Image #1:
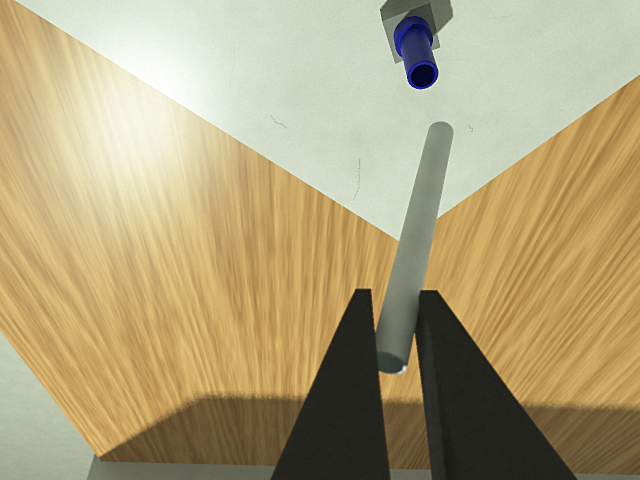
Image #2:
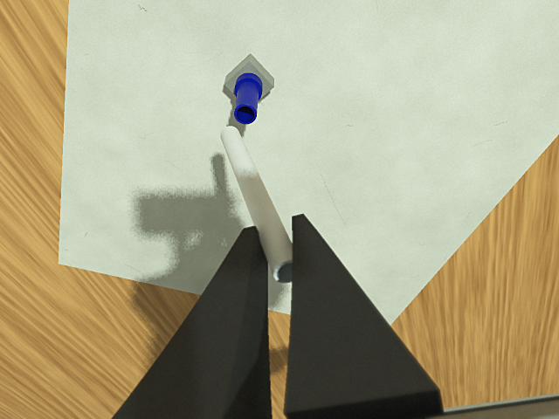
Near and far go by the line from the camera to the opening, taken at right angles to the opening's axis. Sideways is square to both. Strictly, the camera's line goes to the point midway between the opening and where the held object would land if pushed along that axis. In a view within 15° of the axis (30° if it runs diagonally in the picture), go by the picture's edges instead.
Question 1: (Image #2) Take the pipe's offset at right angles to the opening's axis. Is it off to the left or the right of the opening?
left
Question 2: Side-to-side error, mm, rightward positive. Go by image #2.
-6.1 mm
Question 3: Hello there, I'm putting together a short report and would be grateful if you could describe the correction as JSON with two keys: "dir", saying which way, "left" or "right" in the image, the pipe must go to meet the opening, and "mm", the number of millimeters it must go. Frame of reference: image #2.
{"dir": "right", "mm": 6.1}
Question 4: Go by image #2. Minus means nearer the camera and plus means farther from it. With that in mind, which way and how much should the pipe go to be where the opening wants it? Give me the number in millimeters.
+3.5 mm
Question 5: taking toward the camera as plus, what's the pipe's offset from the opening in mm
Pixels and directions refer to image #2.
+3.5 mm
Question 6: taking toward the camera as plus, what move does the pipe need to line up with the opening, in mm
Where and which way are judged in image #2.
-3.5 mm
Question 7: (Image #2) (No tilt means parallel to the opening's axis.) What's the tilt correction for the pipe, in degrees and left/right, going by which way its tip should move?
14° right
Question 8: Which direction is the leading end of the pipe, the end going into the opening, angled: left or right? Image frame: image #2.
left
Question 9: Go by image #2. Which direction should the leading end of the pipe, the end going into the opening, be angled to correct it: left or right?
right
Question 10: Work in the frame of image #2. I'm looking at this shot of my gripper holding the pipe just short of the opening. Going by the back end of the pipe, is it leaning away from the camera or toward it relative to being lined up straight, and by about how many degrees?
Toward the camera, 8°
